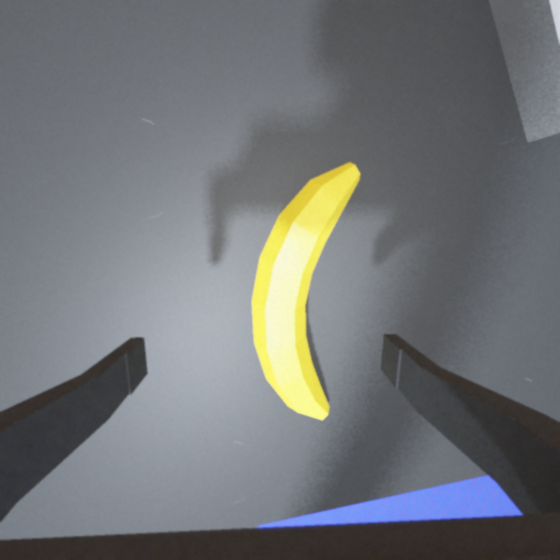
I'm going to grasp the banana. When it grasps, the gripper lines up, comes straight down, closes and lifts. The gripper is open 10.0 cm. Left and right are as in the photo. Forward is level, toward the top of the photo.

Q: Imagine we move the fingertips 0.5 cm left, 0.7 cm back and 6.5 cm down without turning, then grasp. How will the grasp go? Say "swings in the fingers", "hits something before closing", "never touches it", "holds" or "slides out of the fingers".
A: holds
